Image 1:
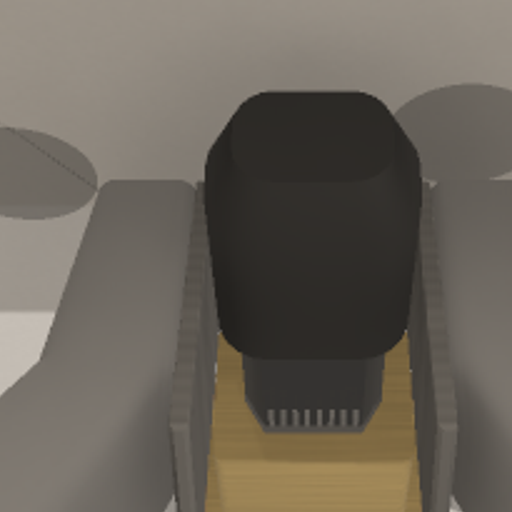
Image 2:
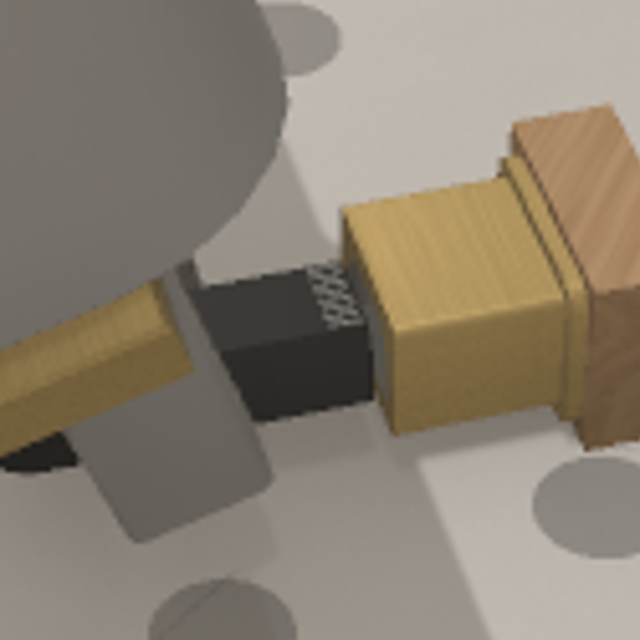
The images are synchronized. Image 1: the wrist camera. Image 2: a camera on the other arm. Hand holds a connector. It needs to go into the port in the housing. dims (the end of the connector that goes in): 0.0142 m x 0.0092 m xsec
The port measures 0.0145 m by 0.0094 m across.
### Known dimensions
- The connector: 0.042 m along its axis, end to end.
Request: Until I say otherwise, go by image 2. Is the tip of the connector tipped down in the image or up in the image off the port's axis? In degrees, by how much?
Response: 0 degrees
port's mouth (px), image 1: (313, 392)
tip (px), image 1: (313, 387)
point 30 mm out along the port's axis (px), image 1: (313, 233)
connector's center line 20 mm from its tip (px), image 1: (313, 286)
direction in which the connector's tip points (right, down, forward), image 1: [0.00, 0.56, 0.83]
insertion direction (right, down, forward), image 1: [-0.01, 0.56, 0.83]
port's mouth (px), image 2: (366, 321)
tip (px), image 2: (355, 323)
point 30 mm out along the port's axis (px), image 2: (83, 376)
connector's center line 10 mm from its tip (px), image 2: (262, 341)
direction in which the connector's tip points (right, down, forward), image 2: [0.96, -0.20, 0.21]
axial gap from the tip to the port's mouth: 1.2 mm
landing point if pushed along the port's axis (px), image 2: (366, 321)
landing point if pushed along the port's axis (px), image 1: (313, 392)
